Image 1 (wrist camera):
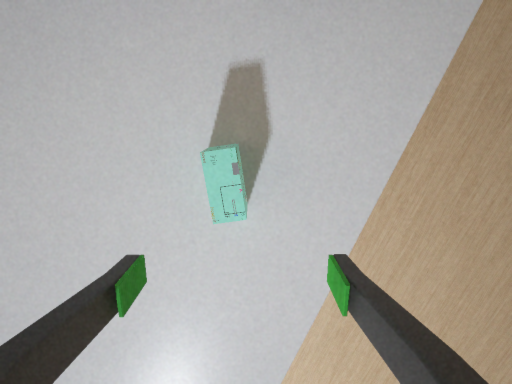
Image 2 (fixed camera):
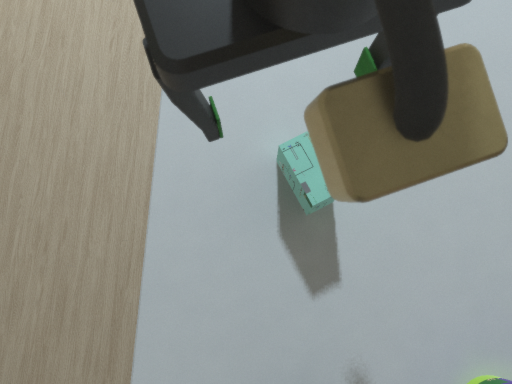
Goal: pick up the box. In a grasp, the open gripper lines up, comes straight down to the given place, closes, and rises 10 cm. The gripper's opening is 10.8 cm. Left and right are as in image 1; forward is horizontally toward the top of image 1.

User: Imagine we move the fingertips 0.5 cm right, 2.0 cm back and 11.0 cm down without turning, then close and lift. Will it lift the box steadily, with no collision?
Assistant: No.

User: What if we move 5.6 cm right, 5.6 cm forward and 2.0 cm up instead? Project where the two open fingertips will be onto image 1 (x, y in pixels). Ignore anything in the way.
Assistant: (236, 183) and (461, 183)
